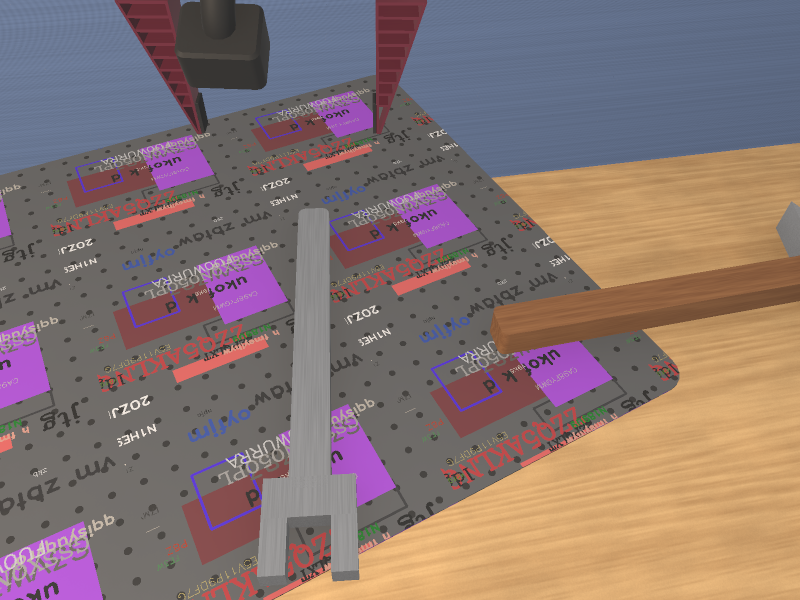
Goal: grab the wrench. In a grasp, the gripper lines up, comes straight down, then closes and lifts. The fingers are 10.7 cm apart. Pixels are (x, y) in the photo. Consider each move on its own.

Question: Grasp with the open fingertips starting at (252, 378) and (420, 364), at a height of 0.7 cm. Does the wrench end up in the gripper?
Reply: Yes

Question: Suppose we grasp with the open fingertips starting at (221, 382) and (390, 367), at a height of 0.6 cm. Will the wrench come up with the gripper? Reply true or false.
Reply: true

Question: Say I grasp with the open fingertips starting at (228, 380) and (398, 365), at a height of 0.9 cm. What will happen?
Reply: It's held firmly, and lifts cleanly.
